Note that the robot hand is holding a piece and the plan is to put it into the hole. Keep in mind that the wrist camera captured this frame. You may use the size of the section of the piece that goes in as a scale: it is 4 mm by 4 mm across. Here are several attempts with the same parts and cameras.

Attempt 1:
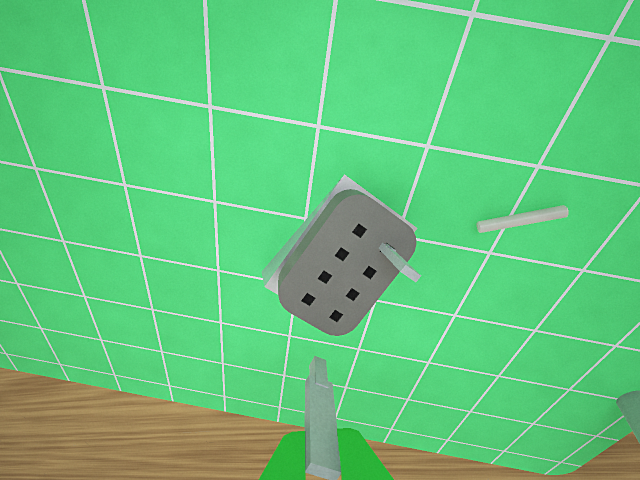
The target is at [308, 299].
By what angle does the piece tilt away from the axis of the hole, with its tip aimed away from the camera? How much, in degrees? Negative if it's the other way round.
-2
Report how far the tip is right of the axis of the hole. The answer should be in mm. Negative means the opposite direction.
-1
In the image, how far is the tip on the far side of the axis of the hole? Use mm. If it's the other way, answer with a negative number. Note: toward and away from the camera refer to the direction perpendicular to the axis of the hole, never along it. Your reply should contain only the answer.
1
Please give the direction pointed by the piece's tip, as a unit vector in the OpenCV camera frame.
[-0.04, -0.32, 0.95]

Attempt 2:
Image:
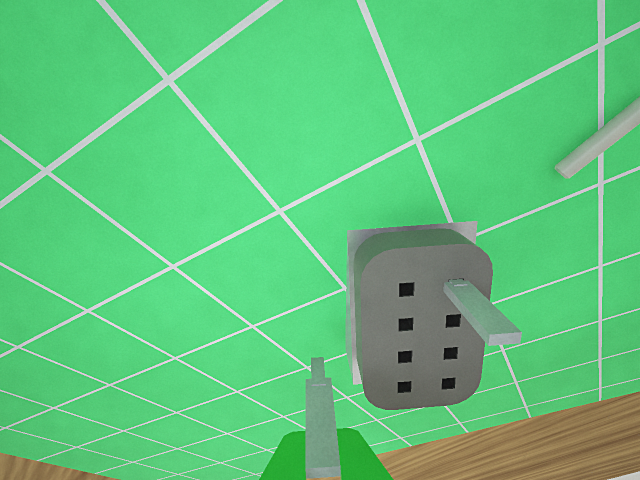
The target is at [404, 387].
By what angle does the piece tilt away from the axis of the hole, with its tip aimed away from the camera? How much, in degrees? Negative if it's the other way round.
0
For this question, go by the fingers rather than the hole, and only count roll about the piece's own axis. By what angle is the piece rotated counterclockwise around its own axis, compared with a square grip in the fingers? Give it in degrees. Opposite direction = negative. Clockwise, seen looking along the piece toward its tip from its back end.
0
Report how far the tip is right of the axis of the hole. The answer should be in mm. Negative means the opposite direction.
-26
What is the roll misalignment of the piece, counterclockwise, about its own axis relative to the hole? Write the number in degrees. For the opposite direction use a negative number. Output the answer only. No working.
-1
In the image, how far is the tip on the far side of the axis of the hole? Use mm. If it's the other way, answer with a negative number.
-20
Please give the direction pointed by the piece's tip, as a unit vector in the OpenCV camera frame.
[-0.04, -0.32, 0.95]

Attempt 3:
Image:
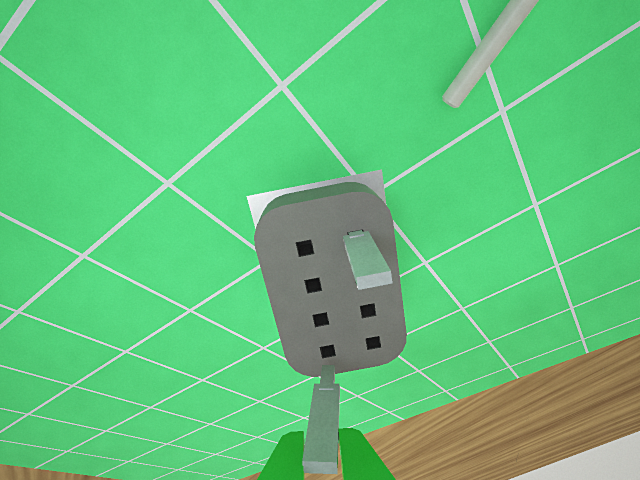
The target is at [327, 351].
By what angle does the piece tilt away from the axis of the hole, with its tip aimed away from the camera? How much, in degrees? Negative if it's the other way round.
8
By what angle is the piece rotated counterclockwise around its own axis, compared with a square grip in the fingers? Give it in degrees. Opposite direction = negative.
0
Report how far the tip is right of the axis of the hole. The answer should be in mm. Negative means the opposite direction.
0
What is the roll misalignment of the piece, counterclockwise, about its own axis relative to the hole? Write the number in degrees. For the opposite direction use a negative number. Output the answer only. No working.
-8
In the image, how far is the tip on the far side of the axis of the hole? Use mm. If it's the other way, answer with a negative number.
4
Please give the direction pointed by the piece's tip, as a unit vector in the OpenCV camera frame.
[0.08, -0.21, 0.97]

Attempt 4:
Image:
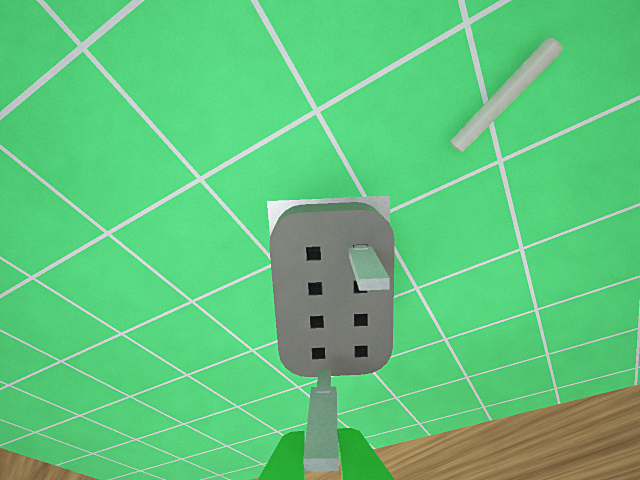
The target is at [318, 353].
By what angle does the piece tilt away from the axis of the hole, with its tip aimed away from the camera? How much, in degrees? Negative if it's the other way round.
7
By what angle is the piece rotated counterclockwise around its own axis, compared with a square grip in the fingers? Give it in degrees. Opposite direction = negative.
0
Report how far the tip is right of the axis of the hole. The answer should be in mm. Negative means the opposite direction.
2
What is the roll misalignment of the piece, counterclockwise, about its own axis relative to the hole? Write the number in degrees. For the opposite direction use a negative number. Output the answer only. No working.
0
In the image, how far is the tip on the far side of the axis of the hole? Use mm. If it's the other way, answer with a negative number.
0
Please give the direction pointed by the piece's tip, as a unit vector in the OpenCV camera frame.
[0.03, -0.14, 0.99]

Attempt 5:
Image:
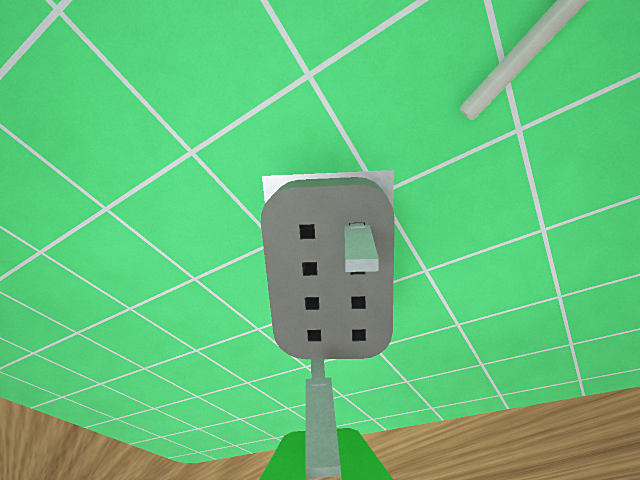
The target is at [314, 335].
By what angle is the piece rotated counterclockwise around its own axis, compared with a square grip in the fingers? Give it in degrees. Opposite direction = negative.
0
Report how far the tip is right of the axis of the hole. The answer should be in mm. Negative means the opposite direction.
2
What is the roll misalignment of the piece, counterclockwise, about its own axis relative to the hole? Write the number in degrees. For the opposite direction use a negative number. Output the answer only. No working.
-1
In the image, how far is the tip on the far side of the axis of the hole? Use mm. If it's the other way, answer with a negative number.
3
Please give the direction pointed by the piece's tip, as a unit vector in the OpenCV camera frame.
[-0.04, -0.32, 0.95]

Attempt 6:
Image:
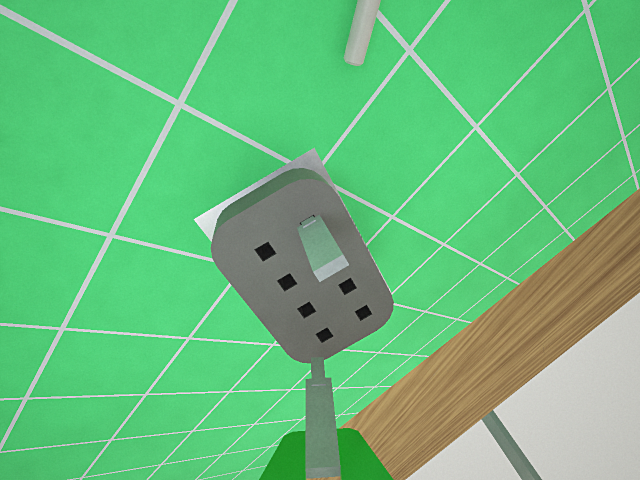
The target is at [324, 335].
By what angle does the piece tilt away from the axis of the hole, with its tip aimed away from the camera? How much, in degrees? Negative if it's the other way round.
6
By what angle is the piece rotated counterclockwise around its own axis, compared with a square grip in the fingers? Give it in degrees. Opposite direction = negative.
0
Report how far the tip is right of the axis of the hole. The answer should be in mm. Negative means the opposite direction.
-5
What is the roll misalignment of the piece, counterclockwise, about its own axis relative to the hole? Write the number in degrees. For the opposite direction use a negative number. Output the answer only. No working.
-27
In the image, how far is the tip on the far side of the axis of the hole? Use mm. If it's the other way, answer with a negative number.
2
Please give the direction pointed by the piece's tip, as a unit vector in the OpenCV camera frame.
[-0.04, -0.32, 0.95]

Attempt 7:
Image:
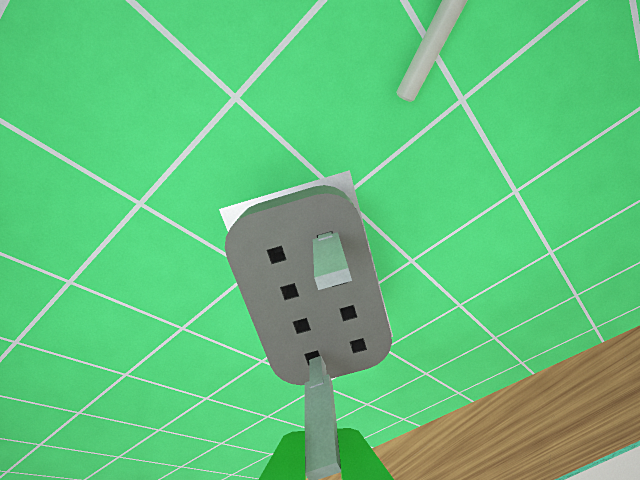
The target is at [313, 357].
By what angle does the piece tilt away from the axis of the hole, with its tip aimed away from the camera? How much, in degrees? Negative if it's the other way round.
-1
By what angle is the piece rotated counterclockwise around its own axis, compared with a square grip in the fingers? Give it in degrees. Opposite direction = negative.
20
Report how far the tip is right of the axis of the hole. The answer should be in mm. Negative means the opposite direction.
1
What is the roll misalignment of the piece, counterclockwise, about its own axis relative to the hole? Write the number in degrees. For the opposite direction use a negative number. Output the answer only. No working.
6
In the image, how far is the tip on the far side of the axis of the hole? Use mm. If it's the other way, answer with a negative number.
0
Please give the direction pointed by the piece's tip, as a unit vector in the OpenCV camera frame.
[-0.04, -0.32, 0.95]

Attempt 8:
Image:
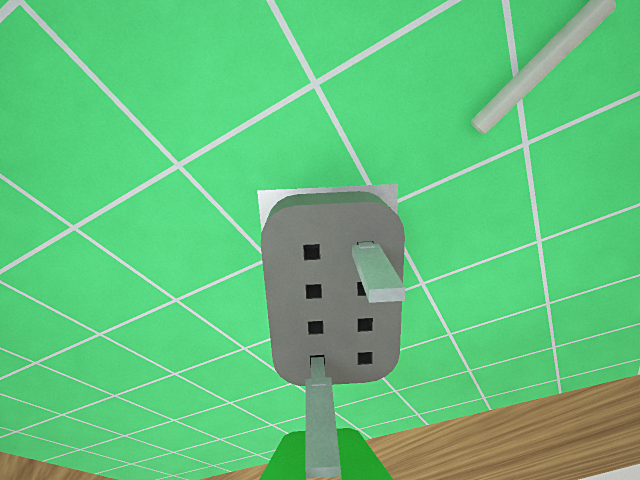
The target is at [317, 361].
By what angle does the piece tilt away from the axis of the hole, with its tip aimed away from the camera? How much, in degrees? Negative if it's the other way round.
0
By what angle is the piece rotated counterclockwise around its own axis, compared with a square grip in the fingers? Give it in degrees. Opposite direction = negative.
0
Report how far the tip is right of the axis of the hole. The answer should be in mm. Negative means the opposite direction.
0
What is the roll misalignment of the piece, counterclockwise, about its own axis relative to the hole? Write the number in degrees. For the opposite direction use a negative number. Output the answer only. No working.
0
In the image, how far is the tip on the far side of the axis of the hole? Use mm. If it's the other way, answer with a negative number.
0
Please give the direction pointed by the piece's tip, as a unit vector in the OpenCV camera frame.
[-0.04, -0.32, 0.95]
